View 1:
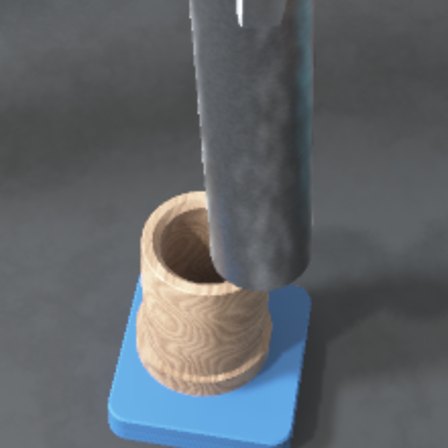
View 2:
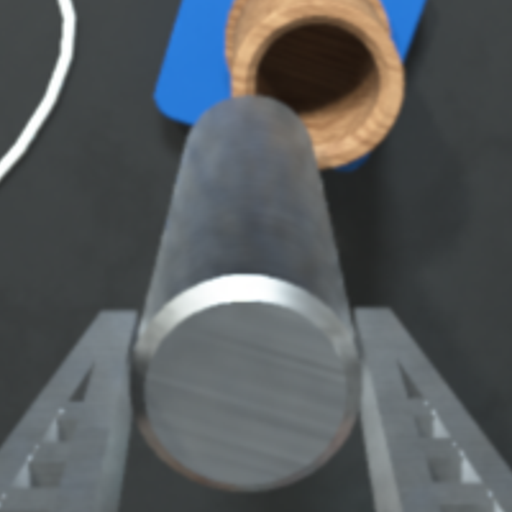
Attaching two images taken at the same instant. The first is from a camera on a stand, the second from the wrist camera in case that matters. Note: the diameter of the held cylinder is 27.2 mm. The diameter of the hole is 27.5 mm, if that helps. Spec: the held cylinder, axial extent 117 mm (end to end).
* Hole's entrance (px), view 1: [208, 240]
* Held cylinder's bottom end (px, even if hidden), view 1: [261, 254]
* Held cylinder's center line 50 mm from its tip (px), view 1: [257, 132]
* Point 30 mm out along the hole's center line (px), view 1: [211, 171]
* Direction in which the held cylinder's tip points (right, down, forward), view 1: [0.03, 0.63, 0.78]
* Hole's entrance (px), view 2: [317, 87]
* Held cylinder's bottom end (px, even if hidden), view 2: [249, 157]
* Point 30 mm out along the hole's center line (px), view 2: [327, 127]
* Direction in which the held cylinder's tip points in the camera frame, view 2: [-0.02, -0.26, 0.97]
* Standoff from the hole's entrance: 11.1 mm
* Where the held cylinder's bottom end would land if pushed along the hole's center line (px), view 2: [249, 141]
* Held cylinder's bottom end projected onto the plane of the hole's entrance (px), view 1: [259, 278]
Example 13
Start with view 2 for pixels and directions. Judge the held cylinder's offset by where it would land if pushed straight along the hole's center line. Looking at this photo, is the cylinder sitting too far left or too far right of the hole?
It's sitting too far left.
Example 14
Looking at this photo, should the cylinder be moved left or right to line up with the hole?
It should be moved right.
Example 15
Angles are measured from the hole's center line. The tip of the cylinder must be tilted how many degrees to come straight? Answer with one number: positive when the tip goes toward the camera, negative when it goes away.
+5°
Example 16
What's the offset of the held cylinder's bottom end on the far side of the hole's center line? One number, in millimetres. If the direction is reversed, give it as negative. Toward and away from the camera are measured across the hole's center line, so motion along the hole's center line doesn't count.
10.3
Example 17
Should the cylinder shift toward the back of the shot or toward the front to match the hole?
Toward the front
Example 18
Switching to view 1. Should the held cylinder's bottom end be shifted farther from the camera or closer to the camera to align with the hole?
Farther
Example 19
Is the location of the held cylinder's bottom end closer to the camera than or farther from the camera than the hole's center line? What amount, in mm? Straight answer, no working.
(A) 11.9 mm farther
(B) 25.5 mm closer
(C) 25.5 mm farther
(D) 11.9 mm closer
D
